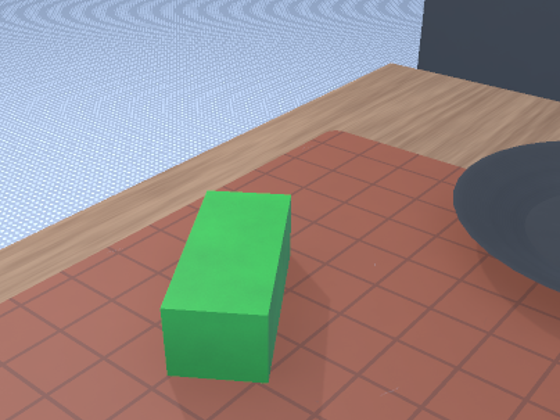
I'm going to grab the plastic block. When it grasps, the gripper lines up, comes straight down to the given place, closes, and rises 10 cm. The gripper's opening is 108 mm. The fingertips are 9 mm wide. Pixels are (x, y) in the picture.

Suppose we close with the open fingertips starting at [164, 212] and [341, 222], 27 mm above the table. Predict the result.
It's held firmly, and lifts cleanly.
